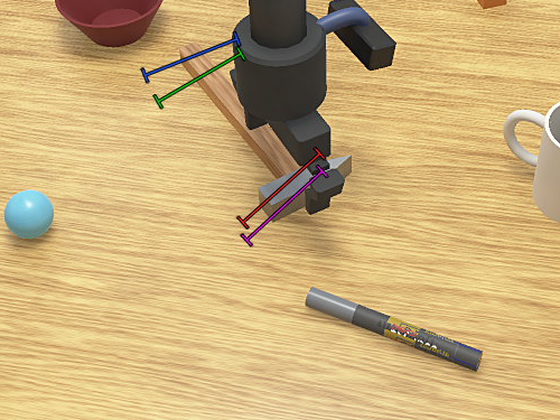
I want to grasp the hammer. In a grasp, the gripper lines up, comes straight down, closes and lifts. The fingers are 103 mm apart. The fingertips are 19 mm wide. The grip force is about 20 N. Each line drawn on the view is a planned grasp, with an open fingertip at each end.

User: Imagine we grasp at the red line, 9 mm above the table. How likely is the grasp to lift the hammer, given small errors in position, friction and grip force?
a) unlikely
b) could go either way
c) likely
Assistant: c
